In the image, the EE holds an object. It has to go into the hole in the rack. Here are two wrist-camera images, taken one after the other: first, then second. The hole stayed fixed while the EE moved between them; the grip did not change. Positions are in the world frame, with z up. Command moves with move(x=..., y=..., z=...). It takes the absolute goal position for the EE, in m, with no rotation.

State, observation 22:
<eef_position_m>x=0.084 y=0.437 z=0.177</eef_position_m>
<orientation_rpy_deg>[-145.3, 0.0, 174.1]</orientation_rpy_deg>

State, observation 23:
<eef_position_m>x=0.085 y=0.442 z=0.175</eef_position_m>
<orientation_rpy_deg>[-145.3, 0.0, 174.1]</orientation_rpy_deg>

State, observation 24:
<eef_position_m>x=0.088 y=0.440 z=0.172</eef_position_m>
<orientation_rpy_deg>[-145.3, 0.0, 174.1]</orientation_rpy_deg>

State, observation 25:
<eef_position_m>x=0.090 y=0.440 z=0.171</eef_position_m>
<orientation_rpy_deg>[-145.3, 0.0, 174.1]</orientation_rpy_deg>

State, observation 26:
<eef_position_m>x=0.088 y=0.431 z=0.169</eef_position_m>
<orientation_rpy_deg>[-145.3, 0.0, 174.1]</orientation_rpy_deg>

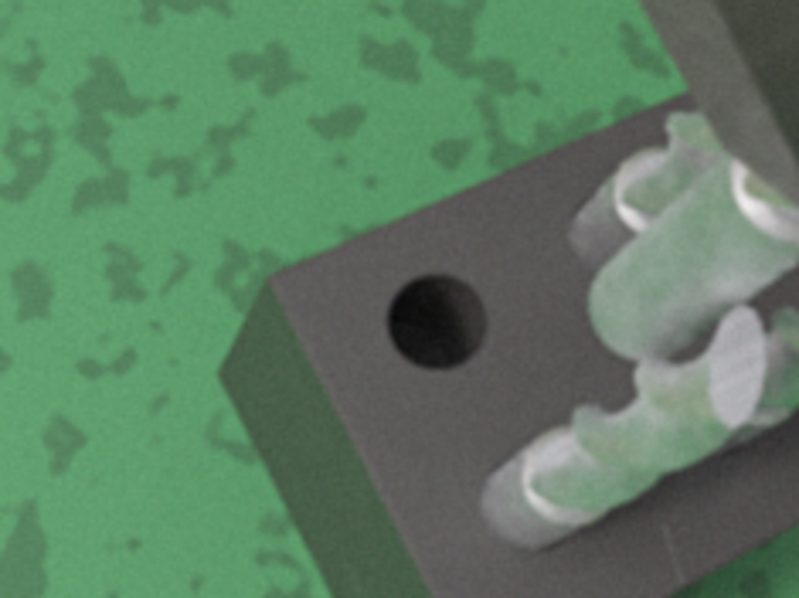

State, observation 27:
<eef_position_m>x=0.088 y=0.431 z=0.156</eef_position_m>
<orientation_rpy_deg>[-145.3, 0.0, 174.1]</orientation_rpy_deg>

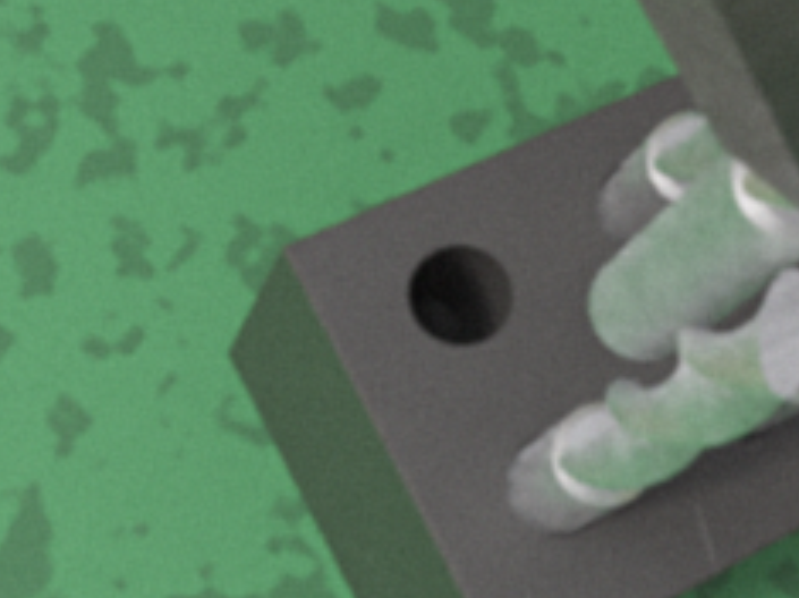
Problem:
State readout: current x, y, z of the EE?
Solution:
x=0.088 y=0.431 z=0.156

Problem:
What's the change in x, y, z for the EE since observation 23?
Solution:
x=0.003 y=-0.011 z=-0.019

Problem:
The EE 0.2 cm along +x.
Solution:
move(x=0.090, y=0.431, z=0.156)
